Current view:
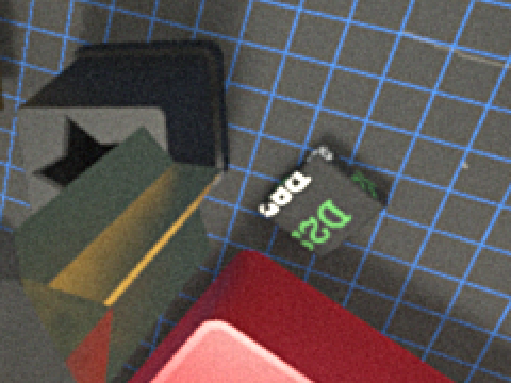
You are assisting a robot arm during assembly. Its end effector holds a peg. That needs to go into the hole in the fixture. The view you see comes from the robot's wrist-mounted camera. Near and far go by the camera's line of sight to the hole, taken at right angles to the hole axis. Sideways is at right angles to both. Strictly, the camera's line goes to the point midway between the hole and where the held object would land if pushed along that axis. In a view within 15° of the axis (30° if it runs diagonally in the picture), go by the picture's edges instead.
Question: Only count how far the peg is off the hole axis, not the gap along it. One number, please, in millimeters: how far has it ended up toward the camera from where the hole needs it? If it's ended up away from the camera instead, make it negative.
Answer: +25.3 mm
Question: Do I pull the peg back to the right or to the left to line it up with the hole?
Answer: left
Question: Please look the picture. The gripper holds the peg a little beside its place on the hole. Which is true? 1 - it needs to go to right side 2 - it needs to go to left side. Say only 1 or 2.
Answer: 2
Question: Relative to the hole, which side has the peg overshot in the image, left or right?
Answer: Right
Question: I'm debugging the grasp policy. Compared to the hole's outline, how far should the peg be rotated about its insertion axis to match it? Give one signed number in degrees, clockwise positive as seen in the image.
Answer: -10.1°
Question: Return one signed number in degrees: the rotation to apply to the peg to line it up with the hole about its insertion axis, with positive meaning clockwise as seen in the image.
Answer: -10.1
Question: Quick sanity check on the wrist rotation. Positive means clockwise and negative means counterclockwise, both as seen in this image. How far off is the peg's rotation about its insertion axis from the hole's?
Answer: 10.1°
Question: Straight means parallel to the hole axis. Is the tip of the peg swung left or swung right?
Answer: It's swung right.
